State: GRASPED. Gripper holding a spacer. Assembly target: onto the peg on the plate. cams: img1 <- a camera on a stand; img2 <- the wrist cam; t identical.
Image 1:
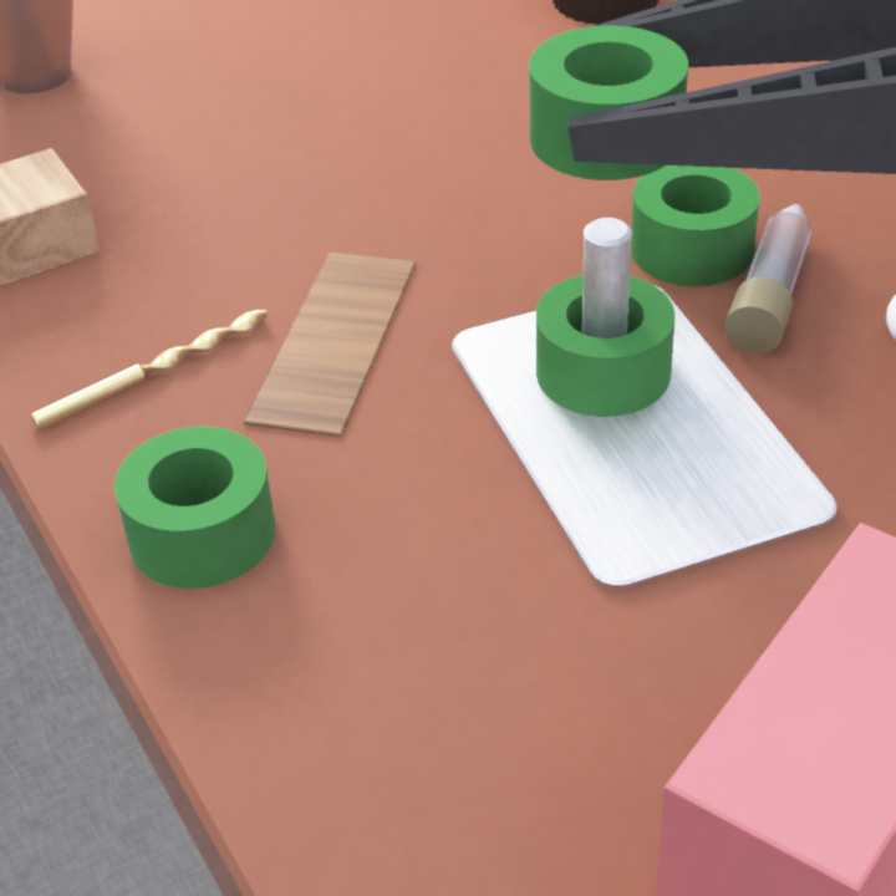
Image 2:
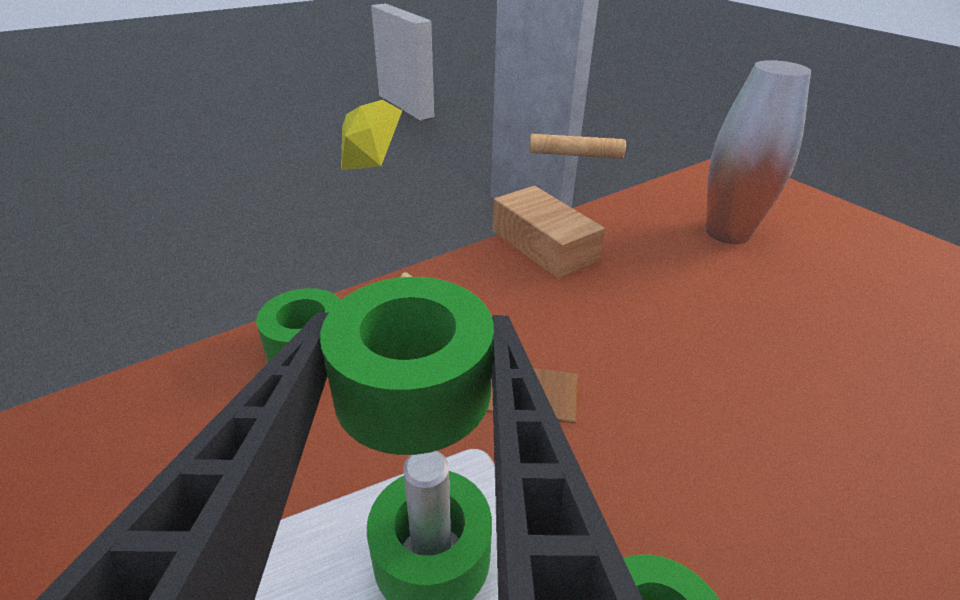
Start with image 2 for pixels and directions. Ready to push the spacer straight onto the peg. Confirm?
Yes. It's lined up and straight, so push it straight on.
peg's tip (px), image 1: [607, 228]
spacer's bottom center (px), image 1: [606, 139]
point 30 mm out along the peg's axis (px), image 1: [610, 130]
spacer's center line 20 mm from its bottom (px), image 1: [608, 68]
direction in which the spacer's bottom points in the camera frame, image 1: [0.04, 0.74, 0.67]
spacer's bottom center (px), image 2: [413, 391]
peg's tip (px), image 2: [426, 465]
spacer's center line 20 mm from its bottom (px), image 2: [408, 330]
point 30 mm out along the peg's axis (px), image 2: [421, 390]
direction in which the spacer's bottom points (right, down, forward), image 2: [-0.02, 0.79, 0.61]
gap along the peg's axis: 28.6 mm
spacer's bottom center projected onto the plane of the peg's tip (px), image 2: [418, 462]
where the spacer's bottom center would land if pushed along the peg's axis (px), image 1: [603, 233]
